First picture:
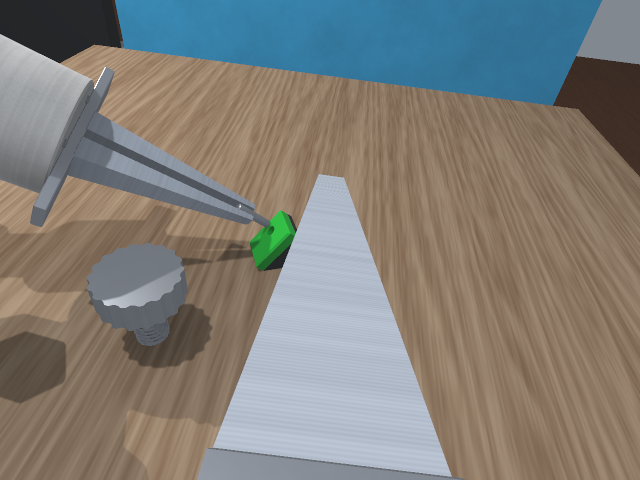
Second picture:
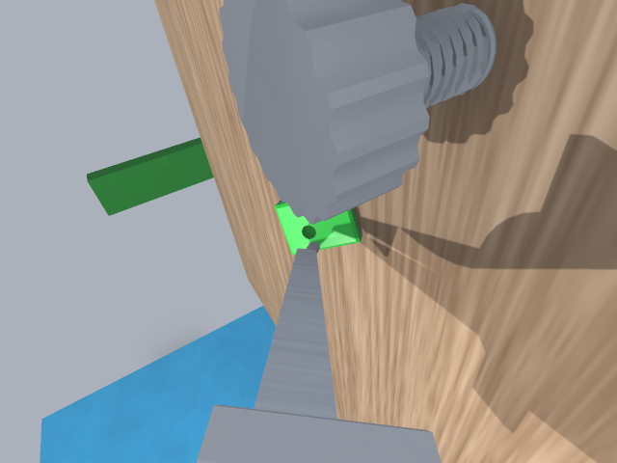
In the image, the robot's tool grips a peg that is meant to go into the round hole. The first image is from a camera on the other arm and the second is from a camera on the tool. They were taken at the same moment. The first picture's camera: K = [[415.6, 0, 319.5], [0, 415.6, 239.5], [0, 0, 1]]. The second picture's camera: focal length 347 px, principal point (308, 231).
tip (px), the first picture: (267, 224)
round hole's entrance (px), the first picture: (270, 230)
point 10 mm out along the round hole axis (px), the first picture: (260, 224)
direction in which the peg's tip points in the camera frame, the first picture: [0.65, 0.39, 0.65]
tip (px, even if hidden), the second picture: (314, 246)
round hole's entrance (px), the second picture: (308, 232)
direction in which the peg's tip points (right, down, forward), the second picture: [0.26, -0.38, 0.89]
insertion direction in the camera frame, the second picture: [0.26, -0.38, 0.89]
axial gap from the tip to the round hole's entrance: 0 mm
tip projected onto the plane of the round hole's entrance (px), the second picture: (314, 246)
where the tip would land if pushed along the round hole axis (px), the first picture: (268, 224)
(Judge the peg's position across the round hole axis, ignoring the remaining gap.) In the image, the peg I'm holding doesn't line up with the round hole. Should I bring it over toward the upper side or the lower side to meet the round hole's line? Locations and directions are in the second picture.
upper
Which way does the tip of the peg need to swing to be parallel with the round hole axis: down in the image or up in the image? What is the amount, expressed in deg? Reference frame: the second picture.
Unclear from this view: somewhere between 26.0° up and 9.0° down. A closer look or another angle would help.
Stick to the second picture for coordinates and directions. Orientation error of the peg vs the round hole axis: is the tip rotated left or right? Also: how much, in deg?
Hard to tell from this view: probably between 13.0° left and 20.0° right. I'd look again from closer, or from another side.
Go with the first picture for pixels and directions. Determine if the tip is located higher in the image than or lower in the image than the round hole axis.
higher
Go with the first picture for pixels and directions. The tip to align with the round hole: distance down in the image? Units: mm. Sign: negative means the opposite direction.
3
